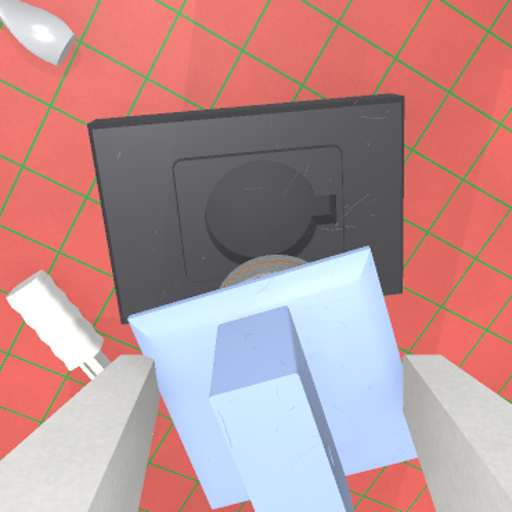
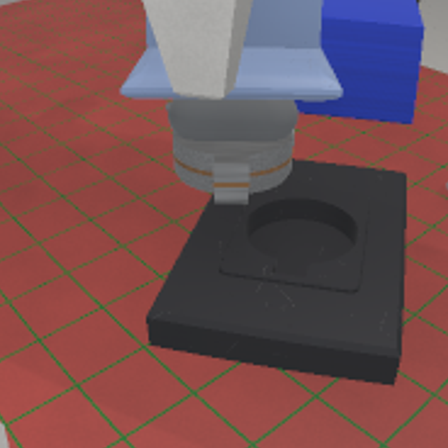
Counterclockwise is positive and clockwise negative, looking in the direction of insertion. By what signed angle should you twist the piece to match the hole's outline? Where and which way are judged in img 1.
-13°
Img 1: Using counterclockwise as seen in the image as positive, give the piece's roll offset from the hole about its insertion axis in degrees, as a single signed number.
13
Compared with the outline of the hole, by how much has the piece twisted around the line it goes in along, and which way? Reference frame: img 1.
Anticlockwise, 13°.
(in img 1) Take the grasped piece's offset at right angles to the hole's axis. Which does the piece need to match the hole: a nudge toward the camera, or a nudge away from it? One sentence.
It needs a nudge toward the camera.
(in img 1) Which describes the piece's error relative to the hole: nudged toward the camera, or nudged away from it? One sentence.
It's nudged away from the camera.
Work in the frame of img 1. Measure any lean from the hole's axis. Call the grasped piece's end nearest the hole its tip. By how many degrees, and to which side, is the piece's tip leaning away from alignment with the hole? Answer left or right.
4 degrees, right
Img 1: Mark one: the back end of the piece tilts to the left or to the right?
left
